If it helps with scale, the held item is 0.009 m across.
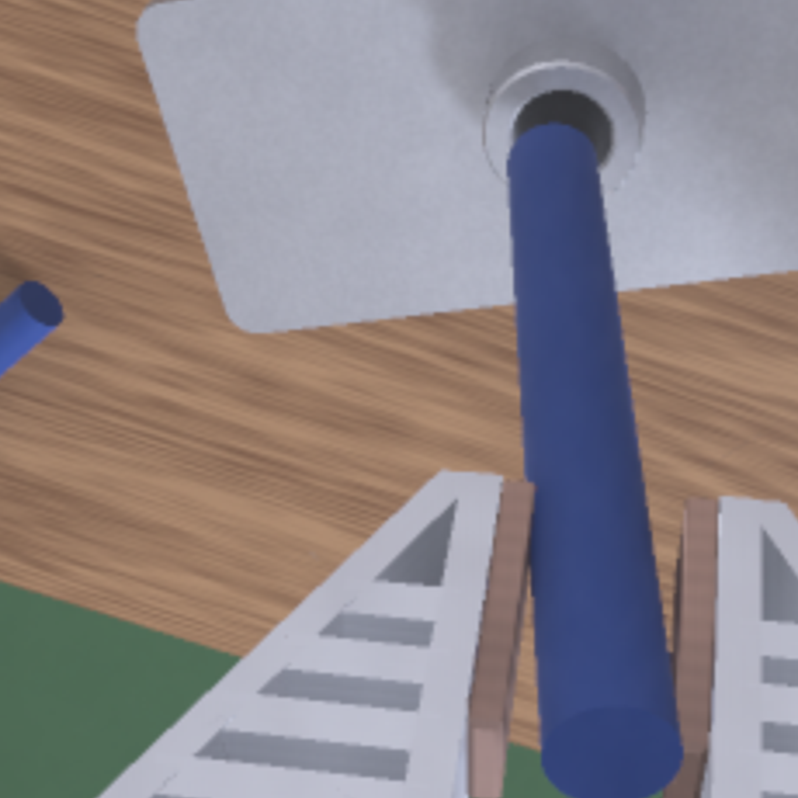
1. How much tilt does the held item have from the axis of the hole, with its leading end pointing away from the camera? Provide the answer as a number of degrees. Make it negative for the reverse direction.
+1

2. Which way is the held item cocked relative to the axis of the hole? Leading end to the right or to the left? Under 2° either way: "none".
left

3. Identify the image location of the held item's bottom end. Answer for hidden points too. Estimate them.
(552,164)

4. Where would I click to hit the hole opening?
(561,138)

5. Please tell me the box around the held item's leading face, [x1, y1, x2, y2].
[506, 123, 597, 204]

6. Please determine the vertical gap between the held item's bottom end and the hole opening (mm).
6 mm

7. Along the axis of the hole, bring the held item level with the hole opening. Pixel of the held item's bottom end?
(557,136)

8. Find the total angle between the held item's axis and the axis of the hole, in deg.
7°
